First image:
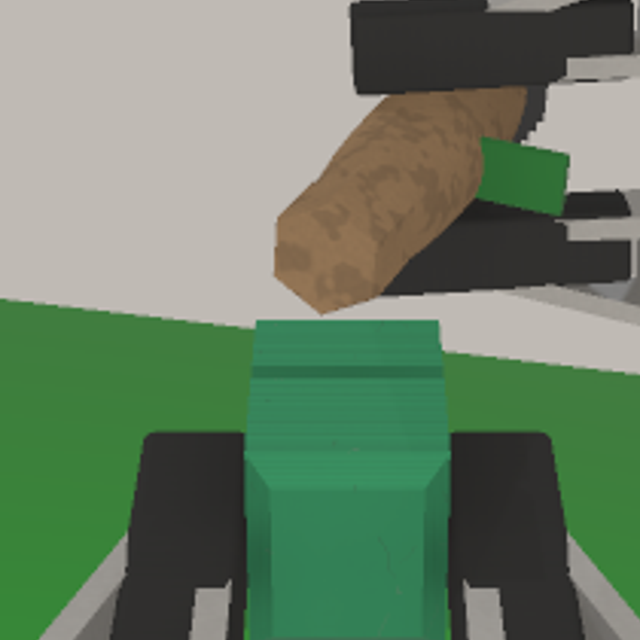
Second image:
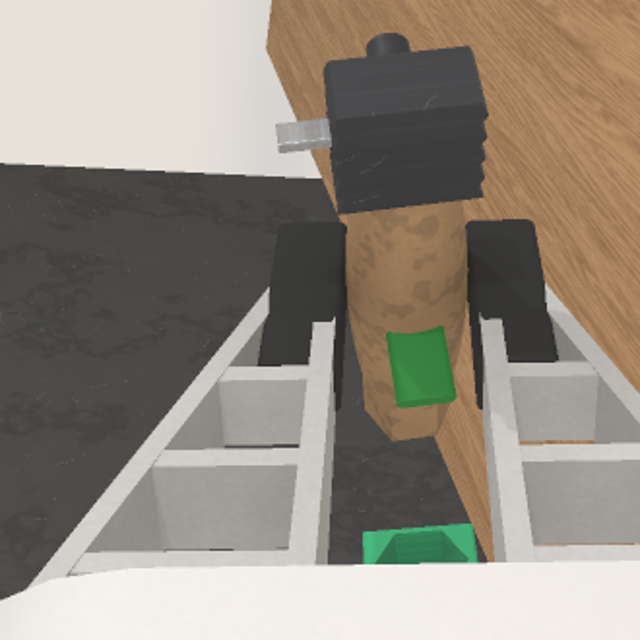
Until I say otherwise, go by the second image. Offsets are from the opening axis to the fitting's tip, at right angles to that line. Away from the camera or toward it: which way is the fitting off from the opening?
away

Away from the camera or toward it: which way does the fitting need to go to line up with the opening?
toward

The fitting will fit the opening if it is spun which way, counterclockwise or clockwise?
clockwise

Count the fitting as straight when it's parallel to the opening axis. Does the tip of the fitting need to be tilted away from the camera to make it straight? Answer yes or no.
no

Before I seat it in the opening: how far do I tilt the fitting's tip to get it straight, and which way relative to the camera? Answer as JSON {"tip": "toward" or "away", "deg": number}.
{"tip": "toward", "deg": 21}

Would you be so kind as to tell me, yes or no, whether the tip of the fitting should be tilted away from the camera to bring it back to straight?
No
